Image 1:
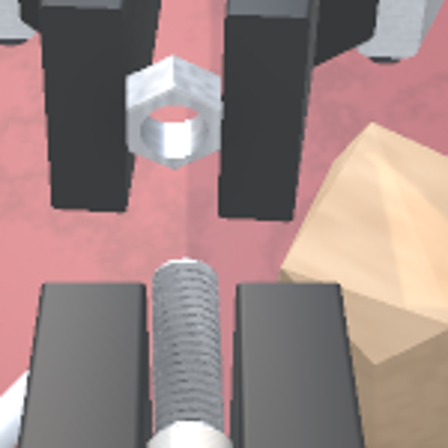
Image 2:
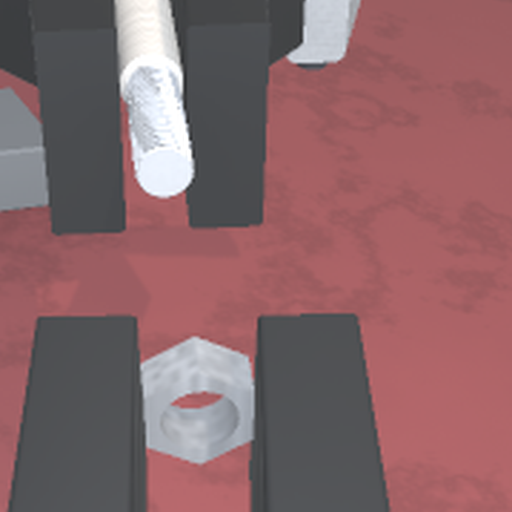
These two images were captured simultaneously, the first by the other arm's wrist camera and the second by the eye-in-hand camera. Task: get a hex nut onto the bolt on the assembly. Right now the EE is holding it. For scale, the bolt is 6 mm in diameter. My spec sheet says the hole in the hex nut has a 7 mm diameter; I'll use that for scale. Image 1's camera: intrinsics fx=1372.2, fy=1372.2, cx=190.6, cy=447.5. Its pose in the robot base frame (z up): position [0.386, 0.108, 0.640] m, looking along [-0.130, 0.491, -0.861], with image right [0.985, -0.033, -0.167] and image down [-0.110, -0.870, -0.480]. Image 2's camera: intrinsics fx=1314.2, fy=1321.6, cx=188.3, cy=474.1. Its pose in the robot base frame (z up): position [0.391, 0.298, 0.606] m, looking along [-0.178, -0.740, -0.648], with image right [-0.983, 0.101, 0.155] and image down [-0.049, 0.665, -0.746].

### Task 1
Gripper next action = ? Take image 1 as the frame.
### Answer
Swing the hex nut's back end 3° toward the camera, pivoting on its leading end. Shift the hex nut 0.6 mm right and 6.4 mm toward the camera. Then guide it straight on.
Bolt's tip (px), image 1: (184,278)
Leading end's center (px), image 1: (174,131)
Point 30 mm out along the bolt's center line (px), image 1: (178,44)
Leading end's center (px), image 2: (194,380)
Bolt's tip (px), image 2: (165,173)
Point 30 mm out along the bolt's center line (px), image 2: (194,366)
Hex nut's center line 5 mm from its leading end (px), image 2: (199,420)
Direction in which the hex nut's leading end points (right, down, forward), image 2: [-0.09, -0.73, 0.68]
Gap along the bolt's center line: 24.4 mm
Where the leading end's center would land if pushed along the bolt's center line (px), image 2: (171,227)
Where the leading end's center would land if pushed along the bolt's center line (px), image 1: (179,323)
